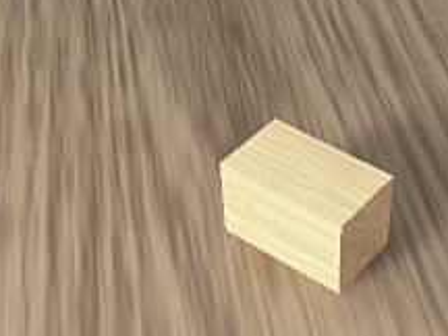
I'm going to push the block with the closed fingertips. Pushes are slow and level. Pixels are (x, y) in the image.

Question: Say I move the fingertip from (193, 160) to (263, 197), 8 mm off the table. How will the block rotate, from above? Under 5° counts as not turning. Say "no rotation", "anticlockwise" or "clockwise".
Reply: no rotation

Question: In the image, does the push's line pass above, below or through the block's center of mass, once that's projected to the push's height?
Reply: Through it

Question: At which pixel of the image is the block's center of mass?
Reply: (306, 204)

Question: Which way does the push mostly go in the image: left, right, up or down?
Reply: right
